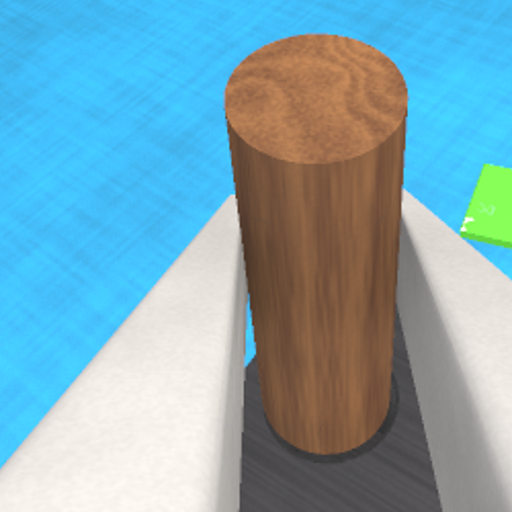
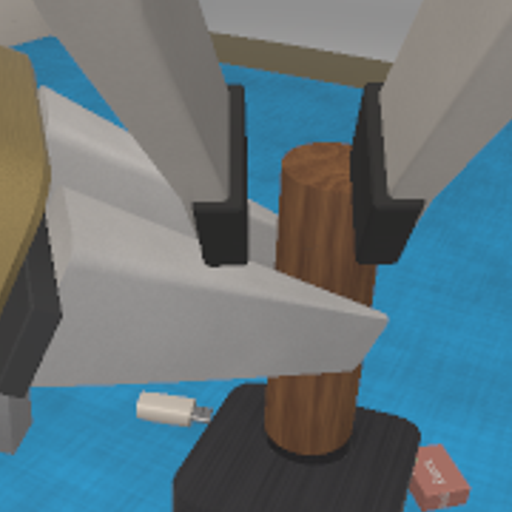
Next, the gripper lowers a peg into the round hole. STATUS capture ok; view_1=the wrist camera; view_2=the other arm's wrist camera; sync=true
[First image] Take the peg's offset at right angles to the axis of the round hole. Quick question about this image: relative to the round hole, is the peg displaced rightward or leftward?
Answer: It's displaced leftward.
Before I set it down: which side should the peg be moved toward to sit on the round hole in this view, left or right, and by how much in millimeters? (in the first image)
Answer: Right, 0.7 millimeters
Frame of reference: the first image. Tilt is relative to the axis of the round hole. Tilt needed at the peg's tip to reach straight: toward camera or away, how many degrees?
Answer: Toward, 4°
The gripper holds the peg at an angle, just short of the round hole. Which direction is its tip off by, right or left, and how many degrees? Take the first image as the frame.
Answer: Left, 5 degrees
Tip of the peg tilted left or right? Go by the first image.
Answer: Left
